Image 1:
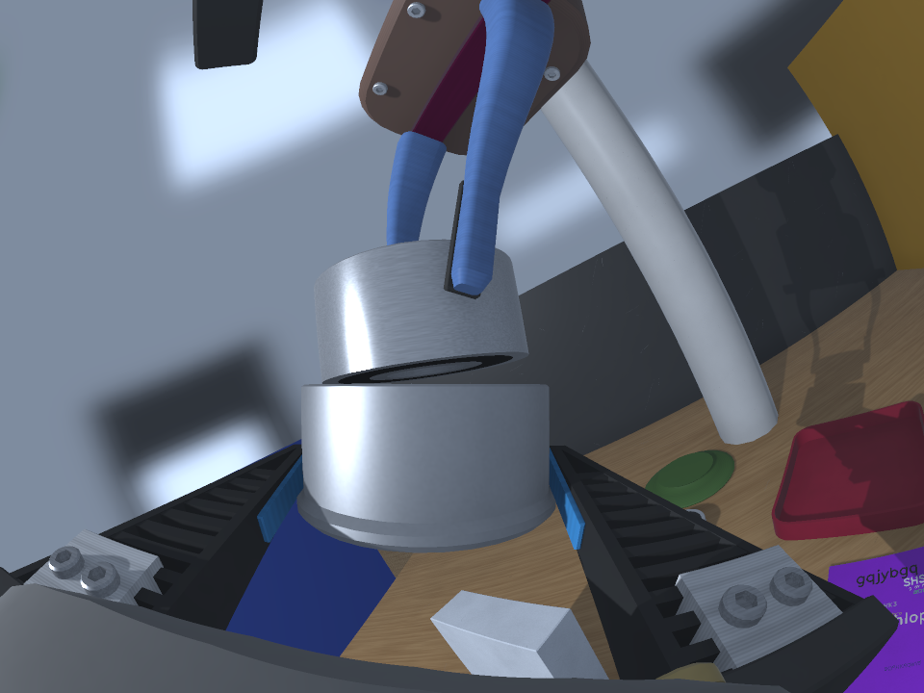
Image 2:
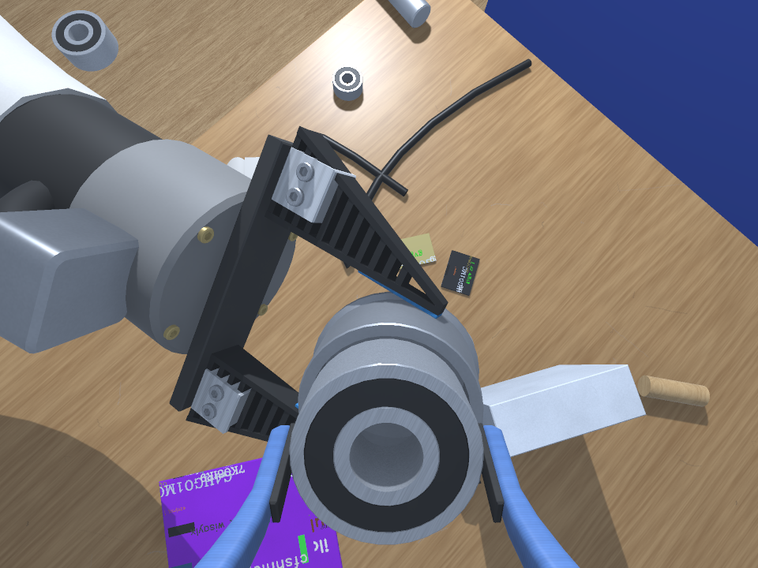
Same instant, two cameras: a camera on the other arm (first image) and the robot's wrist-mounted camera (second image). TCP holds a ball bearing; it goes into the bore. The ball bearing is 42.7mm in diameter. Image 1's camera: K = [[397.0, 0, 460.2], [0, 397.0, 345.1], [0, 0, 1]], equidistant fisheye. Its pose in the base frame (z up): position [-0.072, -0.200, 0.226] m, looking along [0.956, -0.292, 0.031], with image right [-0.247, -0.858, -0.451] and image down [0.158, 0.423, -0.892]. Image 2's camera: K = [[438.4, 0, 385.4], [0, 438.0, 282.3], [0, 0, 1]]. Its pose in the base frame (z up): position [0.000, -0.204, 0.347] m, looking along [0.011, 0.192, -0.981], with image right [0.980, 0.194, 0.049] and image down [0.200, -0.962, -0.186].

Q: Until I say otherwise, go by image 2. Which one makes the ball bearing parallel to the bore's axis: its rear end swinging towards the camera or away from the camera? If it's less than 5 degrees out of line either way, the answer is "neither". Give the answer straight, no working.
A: Away
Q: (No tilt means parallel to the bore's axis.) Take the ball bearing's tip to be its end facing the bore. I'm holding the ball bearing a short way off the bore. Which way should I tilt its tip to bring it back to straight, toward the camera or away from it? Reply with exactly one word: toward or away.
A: toward
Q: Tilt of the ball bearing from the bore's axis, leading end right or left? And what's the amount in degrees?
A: 3 degrees left
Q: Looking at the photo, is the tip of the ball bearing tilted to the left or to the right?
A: To the left.
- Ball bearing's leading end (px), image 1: (425, 371)
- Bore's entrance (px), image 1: (425, 386)
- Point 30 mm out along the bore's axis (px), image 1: (426, 248)
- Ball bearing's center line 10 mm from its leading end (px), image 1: (419, 324)
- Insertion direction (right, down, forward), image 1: [0.01, 0.99, -0.12]
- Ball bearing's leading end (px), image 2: (386, 417)
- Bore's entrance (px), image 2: (389, 411)
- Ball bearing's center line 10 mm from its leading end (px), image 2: (386, 435)
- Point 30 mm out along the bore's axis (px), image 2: (378, 490)
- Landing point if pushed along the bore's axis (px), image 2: (387, 411)
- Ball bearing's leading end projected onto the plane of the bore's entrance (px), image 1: (425, 386)
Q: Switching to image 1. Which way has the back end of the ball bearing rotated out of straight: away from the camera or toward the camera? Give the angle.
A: Away from the camera, 2°
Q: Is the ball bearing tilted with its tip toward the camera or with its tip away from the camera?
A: It's tilted 2° with its tip toward the camera.
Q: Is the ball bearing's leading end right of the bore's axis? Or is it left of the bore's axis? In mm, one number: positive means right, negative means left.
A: +0.1
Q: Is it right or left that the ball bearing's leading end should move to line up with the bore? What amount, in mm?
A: 0.1 mm left
